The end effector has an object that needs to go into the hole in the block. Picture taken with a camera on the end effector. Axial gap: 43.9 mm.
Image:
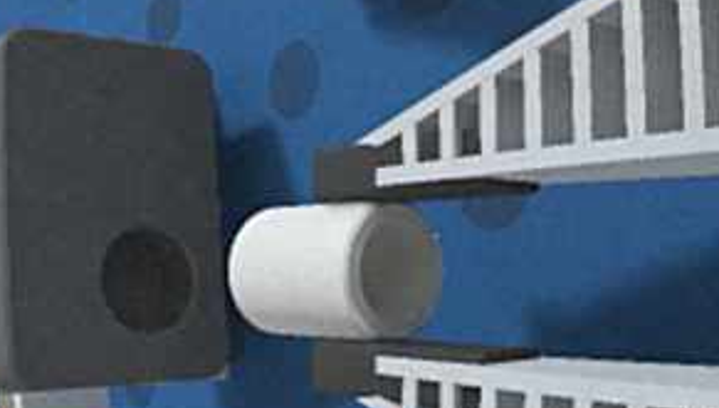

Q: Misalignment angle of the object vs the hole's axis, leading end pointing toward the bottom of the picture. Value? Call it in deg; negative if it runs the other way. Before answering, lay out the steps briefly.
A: Leading end at [280, 270]
20 mm back along its center line: [357, 270]
If it were straight, that would be at [357, 256]
The difference has a component of 14.0 px toward the bottom of the picture
At about 6.28 px/mm, that's 14.0 / 6.28 = 2.2 mm
Its back end leans asin(2.2 / 20) = 6° that way, so its leading end points toward the top of the picture
=> -6

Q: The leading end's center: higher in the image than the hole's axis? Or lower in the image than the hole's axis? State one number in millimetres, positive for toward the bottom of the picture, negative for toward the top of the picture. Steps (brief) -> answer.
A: Leading end at [280, 270], hole at [150, 280]
Gap along the axis ≈ 43.9 mm
Pushed straight in, it lands at [152, 294]
Its miss has a component of 14.5 px toward the bottom of the picture
Scale that way ≈ 4.77 px/mm
Offset = 14.5 / 4.77 = 3.0 mm
=> 3.0
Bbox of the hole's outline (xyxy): [103, 227, 195, 333]
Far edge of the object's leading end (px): [327, 261]
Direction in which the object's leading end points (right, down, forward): [-0.66, 0.00, 0.75]
